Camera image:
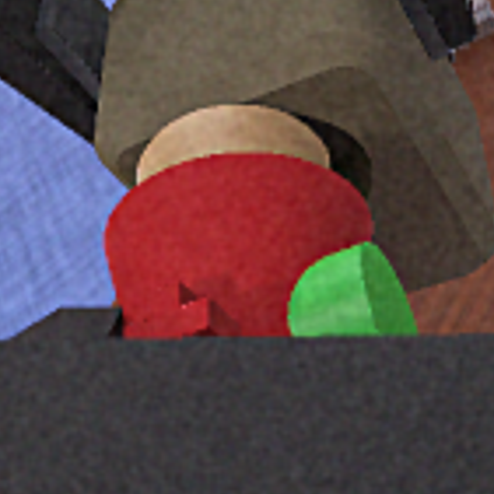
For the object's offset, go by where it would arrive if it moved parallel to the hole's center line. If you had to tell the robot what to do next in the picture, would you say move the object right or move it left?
I'd say move it right.
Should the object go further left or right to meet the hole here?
right
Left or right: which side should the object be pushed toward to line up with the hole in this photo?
right
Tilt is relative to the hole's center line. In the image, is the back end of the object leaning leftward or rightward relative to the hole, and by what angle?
Rightward, 4°
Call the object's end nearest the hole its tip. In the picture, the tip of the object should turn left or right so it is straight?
right
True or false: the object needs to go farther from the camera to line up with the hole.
True
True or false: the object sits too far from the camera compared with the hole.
False
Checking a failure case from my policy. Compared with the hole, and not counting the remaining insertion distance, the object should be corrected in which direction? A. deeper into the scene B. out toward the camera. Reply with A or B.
A
